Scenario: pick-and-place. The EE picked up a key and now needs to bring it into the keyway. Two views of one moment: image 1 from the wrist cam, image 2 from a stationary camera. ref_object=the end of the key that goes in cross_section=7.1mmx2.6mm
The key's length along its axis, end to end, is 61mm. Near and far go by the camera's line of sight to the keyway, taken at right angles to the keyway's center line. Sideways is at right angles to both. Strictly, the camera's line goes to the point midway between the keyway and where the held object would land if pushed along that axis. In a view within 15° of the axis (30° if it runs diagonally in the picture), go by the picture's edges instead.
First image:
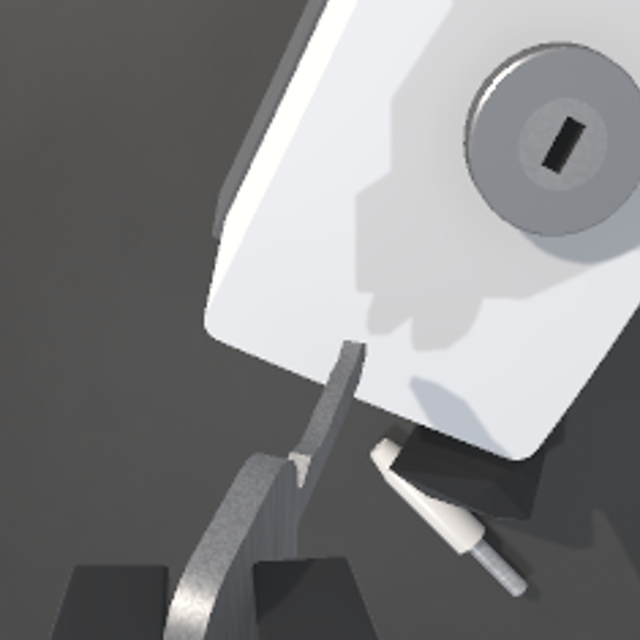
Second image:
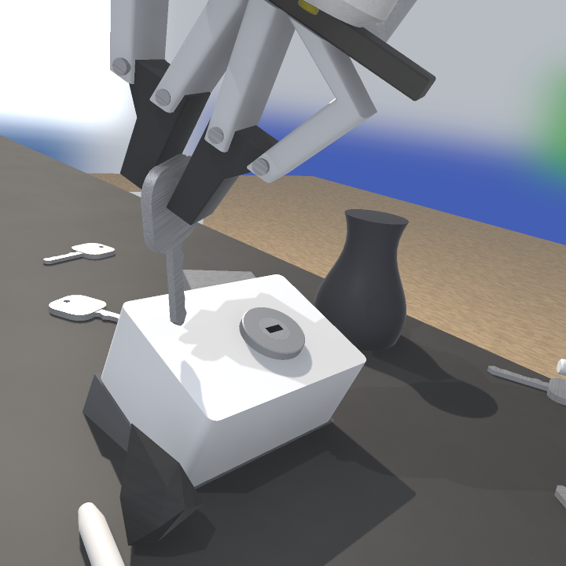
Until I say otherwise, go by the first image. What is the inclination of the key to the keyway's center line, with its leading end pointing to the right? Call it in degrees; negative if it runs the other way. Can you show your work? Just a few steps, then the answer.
Leading end at (357, 348)
50 mm back along its center line: (227, 623)
If it were straight, that would be at (380, 608)
The difference has a component of 153.9 px to the left
At about 9.65 px/mm, that's 153.9 / 9.65 = 15.9 mm
Its back end leans asin(15.9 / 50) = 19° that way, so its leading end points to the right
=> 19

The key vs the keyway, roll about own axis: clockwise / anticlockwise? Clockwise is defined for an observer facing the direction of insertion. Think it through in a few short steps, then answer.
Across its leading end, its midline runs from (348, 346) to (366, 349)
Matched to the keyway, that would run from (349, 343) to (365, 352)
So it's rolled about 25° anticlockwise
=> anticlockwise

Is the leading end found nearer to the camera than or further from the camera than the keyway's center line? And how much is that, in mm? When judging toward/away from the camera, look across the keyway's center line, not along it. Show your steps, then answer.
The first image: leading end at (357, 348), keyway at (563, 145)
The second image: leading end at (179, 323), keyway at (274, 328)
Let g be the gap along the axis, d the offset away from the first image's camera, and s the offset to the right in the first image
s ≈ -38.0 mm
In the first image it looks 0.1 mm out along the axis: 0.41 g + 0.84 d + 0.35 s = 0.1
In the second image it looks -13.4 mm out along the axis: 0.82 g - 0.55 d + 0.18 s = -13.4
Solving: g = 2.0 mm, d = 15.0 mm
=> further, 15.0 mm

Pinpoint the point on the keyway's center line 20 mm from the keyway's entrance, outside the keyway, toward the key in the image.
(612, 196)

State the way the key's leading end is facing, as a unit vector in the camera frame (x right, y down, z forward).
[0.42, -0.45, 0.79]

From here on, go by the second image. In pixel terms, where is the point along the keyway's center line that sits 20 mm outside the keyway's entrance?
(293, 290)

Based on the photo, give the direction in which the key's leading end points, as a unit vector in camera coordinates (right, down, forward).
[-0.05, 0.84, 0.54]

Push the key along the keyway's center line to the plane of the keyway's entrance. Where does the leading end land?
(177, 327)

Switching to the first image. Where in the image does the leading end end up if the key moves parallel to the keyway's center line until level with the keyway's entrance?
(356, 341)

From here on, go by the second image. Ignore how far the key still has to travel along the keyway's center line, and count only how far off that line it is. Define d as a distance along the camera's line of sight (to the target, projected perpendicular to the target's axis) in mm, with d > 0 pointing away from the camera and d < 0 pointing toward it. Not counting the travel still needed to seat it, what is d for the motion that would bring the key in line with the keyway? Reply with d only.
23.2

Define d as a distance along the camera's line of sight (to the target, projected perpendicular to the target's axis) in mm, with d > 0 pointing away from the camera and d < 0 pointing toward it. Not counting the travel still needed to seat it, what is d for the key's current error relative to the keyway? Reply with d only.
-23.2
